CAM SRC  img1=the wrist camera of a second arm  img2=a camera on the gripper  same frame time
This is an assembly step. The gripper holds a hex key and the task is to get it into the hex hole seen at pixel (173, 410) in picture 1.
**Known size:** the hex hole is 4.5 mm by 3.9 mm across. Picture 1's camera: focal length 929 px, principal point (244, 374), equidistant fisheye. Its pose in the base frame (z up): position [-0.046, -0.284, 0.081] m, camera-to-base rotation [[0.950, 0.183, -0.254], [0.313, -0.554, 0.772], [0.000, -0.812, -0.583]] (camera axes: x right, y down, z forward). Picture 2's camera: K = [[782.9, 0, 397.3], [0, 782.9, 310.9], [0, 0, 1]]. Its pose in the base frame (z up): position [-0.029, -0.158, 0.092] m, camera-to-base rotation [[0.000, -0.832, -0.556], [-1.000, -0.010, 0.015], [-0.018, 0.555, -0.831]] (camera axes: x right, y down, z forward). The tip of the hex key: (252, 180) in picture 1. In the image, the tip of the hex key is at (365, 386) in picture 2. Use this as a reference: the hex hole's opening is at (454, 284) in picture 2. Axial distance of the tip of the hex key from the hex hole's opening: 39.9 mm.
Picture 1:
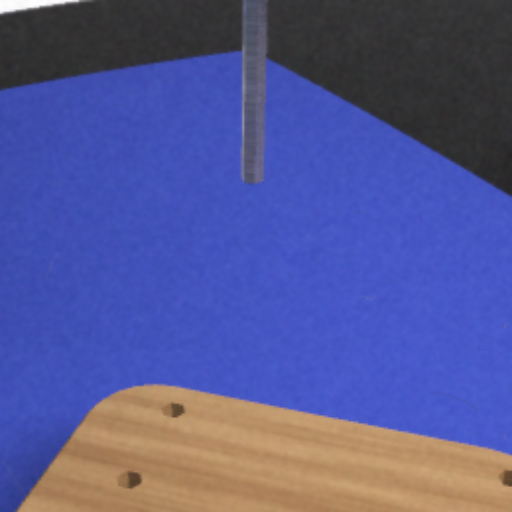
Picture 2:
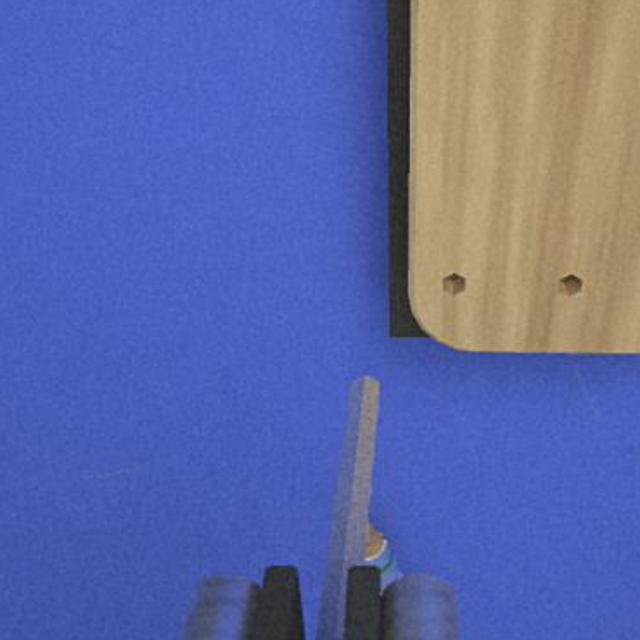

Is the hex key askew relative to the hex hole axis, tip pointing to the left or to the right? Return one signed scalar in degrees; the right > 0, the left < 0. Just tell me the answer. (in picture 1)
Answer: -1
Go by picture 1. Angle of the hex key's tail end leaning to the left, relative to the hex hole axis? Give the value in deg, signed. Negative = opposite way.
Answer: -1
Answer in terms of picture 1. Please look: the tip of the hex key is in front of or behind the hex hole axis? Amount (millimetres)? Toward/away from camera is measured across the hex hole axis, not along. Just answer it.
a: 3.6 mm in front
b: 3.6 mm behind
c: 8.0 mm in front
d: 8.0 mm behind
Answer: d
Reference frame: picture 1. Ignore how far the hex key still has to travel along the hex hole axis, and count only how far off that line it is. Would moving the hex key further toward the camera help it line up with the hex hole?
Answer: Yes
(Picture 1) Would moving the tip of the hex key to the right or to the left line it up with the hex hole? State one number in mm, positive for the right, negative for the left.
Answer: -14.2
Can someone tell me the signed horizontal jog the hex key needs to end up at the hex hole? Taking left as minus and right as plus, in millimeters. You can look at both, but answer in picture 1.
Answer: -14.2 mm
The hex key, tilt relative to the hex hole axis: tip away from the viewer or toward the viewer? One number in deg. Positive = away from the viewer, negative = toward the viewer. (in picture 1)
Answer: -1
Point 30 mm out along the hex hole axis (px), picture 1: (165, 260)
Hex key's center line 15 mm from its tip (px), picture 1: (253, 91)
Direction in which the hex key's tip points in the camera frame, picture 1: [-0.01, 0.82, 0.57]
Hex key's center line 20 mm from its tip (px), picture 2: (350, 517)
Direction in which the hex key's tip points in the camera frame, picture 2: [0.04, -0.55, 0.83]
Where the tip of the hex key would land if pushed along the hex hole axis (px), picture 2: (378, 228)
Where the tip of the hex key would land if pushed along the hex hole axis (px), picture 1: (251, 381)
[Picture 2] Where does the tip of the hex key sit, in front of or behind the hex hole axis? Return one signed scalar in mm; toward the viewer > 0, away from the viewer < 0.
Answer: +10.7
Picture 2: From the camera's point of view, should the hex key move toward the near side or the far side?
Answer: Toward the far side.
